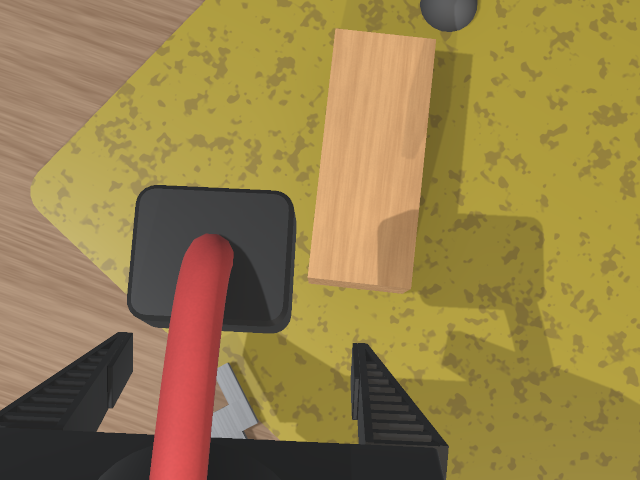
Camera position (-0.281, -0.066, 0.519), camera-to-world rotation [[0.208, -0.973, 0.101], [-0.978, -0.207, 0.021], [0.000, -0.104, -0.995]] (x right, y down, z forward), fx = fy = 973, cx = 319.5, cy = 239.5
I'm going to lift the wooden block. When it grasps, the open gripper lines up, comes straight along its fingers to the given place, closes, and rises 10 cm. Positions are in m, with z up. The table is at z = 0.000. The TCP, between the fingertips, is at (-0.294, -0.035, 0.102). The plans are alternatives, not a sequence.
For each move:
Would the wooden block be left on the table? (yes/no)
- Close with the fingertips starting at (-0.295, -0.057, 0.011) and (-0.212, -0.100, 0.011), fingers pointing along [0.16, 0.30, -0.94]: yes
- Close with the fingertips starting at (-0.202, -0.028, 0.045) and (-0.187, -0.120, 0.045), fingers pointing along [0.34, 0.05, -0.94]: no
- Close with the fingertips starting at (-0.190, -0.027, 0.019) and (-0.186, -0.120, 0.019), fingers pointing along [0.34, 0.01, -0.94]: no
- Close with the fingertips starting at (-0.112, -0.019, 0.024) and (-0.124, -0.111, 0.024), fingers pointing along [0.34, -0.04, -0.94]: no
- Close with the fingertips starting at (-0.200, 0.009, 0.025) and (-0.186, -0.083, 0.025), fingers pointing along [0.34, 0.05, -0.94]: yes
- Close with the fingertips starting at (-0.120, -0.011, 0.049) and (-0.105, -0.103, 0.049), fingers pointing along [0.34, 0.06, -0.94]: yes
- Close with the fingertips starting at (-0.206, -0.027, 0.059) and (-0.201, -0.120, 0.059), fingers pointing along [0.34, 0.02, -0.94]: yes
